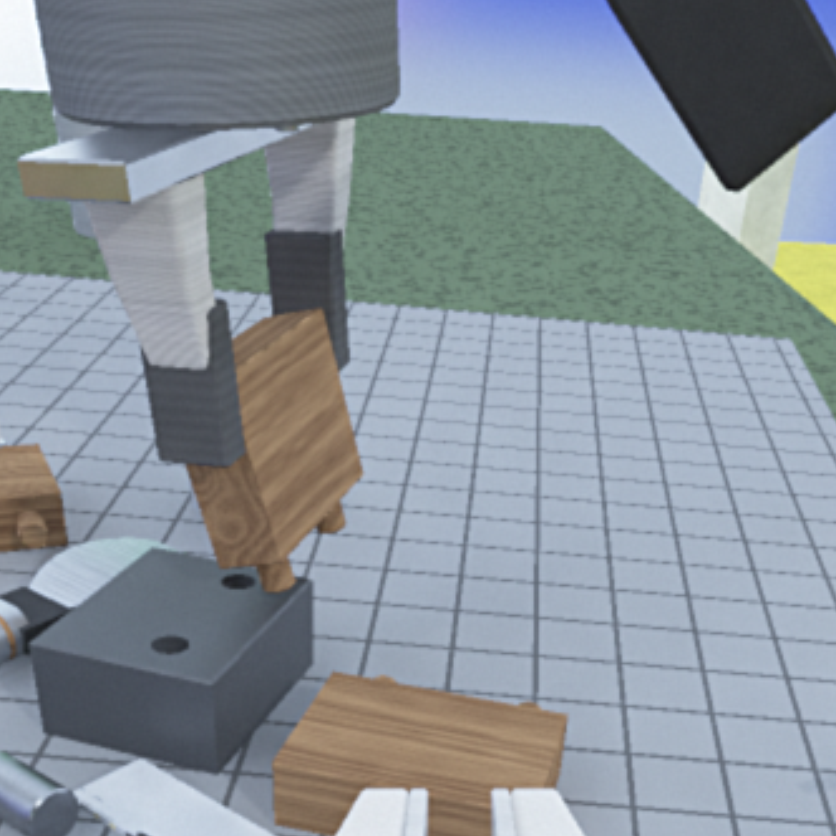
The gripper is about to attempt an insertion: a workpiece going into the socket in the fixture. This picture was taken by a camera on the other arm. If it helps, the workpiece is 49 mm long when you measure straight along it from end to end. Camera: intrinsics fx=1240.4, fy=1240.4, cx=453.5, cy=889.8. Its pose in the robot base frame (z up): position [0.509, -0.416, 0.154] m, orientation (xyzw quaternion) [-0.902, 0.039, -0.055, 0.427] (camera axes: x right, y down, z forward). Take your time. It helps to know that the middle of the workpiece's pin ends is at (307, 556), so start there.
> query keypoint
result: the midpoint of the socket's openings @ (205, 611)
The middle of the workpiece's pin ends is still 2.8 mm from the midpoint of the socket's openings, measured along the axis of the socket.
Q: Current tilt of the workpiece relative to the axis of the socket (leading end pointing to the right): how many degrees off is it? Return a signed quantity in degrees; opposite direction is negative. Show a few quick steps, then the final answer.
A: Leading end at (307, 556)
30 mm back along its center line: (270, 431)
If it were straight, that would be at (306, 431)
The difference has a component of 34.8 px to the left
At about 4.45 px/mm, that's 34.8 / 4.45 = 7.8 mm
Its tail end leans asin(7.8 / 30) = 15° that way, so its leading end points to the right
Answer: 15

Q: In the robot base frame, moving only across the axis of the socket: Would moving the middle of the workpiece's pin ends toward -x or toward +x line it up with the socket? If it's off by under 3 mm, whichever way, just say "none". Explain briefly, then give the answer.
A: Move to the right ≈ -23.8 mm, along [1.00, 0.02, 0.00]
Move further from the camera ≈ -23.1 mm, along [-0.02, 1.00, 0.00]
x: -23.8 × 1.0 + -23.1 × -0.02 = -23.3 mm
Answer: -x

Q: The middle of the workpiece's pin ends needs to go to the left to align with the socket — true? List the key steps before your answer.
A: Leading end at (307, 556), socket at (205, 611)
Gap along the axis ≈ 2.8 mm
Pushed straight in, it lands at (307, 567)
Its miss has a component of 103.0 px to the right
Scale that way ≈ 4.32 px/mm
Offset = 103.0 / 4.32 = 23.8 mm
Answer: Yes

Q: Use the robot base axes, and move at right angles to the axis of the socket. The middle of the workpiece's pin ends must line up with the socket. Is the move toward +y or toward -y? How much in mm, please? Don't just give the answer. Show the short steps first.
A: Move to the right ≈ -23.8 mm, along [1.00, 0.02, 0.00]
Move further from the camera ≈ -23.1 mm, along [-0.02, 1.00, 0.00]
y: -23.8 × 0.02 + -23.1 × 1.0 = -23.6 mm
Answer: -y, 23.6 mm

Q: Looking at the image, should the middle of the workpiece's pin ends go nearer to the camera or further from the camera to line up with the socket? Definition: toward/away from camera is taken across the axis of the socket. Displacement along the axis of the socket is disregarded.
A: Nearer

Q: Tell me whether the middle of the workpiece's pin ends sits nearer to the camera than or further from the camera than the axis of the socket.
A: Further

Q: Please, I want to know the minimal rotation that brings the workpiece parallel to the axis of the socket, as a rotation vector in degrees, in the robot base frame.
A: [5, 15, 0]

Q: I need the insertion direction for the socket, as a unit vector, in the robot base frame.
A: [0.00, 0.00, -1.00]

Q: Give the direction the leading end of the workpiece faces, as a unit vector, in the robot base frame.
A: [0.26, -0.09, -0.96]

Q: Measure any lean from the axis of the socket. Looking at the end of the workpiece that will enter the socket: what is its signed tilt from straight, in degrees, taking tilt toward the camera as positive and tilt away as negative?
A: 5°

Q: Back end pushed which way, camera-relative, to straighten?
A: Toward the camera.
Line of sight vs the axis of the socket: 63 degrees
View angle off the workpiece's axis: 71 degrees
